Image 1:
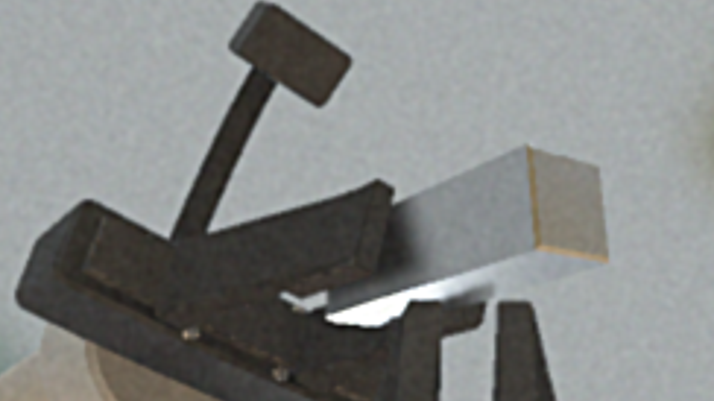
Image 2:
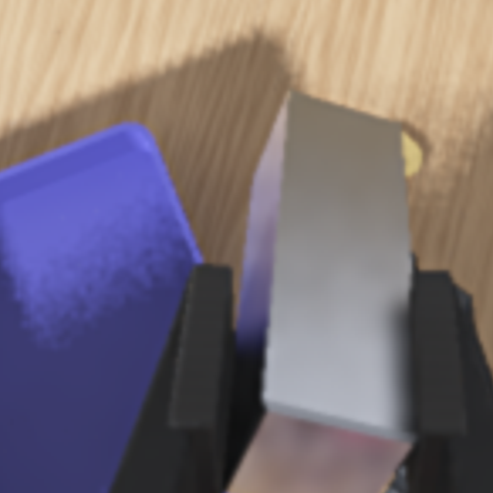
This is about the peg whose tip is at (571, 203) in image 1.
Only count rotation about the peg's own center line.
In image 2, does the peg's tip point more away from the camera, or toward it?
Away
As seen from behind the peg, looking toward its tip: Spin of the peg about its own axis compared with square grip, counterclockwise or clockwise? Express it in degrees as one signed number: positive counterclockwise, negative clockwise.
-18
